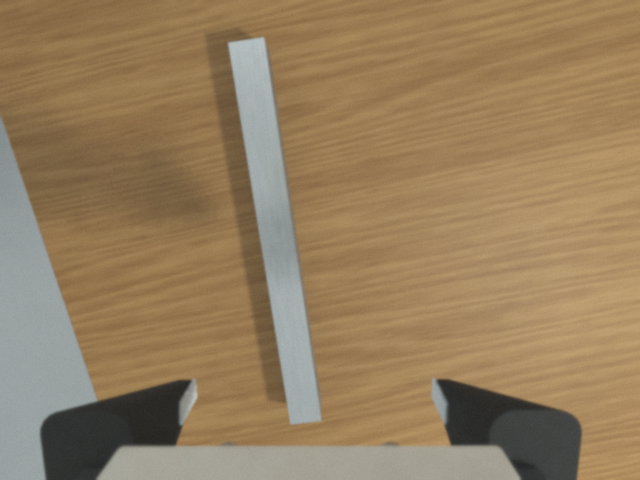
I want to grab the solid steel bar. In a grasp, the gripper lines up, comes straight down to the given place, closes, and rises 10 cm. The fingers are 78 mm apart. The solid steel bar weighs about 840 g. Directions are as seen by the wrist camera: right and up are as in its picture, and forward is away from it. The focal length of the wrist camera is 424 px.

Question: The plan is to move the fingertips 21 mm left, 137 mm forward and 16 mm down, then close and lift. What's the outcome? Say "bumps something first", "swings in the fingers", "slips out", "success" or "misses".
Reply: swings in the fingers

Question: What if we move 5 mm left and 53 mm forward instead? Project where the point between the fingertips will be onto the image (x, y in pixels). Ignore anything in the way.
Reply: (305, 347)

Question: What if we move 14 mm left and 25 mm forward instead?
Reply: (279, 365)

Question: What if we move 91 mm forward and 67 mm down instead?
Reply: (316, 451)

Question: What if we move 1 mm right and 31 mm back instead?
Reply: (314, 429)
